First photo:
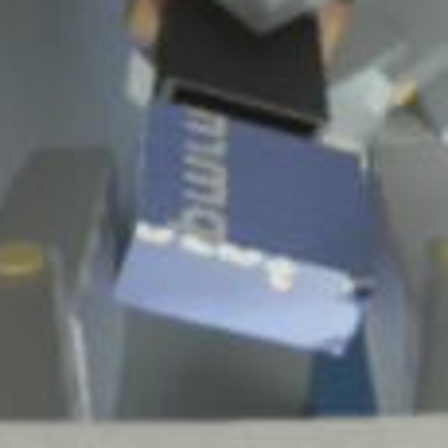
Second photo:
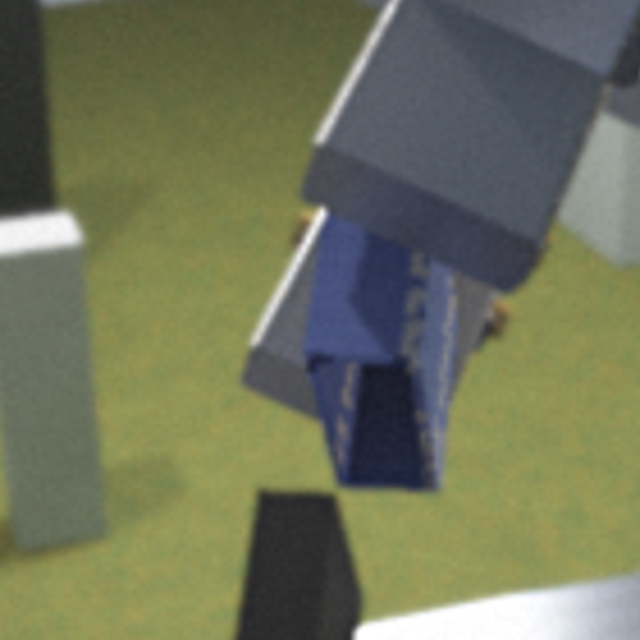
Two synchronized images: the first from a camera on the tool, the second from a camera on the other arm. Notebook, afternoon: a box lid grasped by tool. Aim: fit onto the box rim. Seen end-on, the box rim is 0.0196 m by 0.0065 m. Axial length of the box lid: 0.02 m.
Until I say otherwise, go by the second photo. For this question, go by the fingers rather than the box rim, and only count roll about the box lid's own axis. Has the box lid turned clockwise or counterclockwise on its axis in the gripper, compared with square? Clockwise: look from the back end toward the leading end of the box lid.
Clockwise
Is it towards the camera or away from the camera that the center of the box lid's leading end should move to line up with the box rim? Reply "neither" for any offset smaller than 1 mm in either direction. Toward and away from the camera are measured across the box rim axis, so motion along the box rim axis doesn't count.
neither
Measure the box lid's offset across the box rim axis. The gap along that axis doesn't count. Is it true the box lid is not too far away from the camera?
No
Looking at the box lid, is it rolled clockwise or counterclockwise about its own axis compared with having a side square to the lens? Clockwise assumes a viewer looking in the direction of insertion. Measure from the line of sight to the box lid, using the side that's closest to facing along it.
Clockwise
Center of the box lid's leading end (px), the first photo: (240, 161)
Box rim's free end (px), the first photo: (240, 122)
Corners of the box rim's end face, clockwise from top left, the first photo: (166, 77), (331, 122), (311, 165), (149, 122)
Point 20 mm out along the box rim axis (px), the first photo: (242, 236)
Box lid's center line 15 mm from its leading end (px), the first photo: (242, 255)
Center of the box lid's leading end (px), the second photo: (375, 429)
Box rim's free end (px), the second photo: (313, 546)
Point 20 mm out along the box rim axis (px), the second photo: (340, 351)
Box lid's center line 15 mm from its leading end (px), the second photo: (391, 293)
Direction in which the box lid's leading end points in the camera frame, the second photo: [-0.12, 0.86, -0.49]
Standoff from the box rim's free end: 12.7 mm
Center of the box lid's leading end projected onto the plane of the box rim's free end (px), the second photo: (359, 556)
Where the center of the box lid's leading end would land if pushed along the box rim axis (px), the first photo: (239, 93)
